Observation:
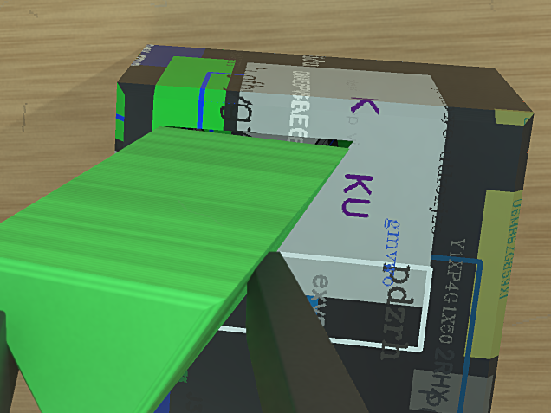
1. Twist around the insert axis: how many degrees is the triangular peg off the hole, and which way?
2°, counterclockwise
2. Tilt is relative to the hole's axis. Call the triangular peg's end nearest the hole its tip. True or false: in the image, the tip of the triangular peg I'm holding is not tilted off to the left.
True
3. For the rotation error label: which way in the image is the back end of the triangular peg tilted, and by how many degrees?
Left, 14°
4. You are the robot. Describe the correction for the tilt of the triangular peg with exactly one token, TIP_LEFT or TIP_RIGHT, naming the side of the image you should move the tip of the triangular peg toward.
TIP_LEFT
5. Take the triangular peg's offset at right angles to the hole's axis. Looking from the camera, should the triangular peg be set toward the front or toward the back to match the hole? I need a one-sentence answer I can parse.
It should be set toward the back.
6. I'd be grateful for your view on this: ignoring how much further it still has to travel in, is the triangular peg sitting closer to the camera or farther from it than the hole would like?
closer
